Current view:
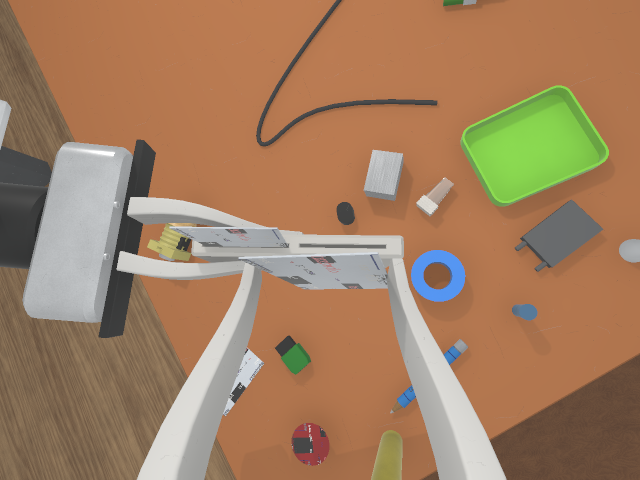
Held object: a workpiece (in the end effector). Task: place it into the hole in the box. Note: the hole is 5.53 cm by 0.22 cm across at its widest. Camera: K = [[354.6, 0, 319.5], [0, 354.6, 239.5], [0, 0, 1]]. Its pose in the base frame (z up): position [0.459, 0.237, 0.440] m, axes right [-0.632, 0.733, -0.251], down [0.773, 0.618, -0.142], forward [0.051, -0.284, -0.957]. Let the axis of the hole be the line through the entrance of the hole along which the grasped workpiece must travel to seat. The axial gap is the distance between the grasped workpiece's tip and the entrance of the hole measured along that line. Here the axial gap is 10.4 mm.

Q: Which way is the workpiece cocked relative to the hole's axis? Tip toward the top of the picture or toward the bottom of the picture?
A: Down

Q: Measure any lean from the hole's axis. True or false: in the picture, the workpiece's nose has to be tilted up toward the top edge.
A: True

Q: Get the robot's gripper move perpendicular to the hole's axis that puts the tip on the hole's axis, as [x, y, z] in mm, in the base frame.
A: [-19.3, -19.2, -0.4]

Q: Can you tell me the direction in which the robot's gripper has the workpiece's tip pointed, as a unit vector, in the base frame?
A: [0.09, 0.09, -0.99]

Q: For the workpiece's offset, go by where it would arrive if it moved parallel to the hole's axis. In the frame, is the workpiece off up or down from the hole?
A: down

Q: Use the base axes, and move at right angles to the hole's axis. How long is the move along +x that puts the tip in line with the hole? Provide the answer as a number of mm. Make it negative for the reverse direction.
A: -19.3

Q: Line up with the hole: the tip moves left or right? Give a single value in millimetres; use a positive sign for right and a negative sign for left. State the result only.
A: -1.8

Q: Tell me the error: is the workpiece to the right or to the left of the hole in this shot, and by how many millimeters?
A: To the right, 1.8 millimeters

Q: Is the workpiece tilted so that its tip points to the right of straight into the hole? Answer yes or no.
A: yes

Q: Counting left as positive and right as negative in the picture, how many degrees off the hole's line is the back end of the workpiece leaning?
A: 14°
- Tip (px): (347, 288)
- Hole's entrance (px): (342, 246)
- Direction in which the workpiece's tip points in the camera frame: [0.26, 0.27, 0.93]
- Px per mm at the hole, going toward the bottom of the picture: 1.5
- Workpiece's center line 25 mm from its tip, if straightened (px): (350, 286)
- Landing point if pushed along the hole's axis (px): (346, 289)
